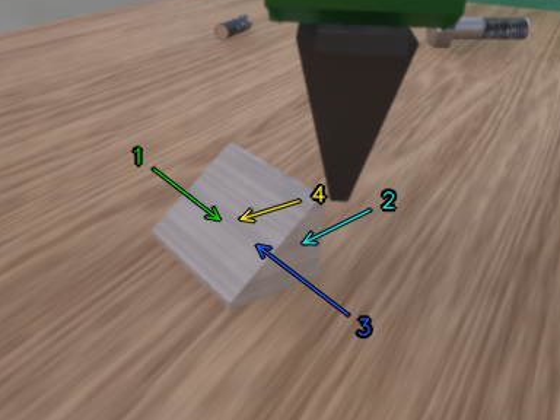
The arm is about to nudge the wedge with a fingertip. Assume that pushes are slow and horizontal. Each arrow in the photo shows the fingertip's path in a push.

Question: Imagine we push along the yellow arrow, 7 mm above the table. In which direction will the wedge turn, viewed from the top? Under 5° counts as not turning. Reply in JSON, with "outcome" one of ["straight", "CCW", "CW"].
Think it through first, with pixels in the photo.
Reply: The push goes from (299, 200) to (241, 218).
In the photo, it goes mostly left.
The center of mass is at (243, 225). Projected to the push's height, it's at (243, 235).
The push's line passes above the center of mass.
Pushing left, above the center of mass, turns it counterclockwise.
Answer: {"outcome": "CCW"}
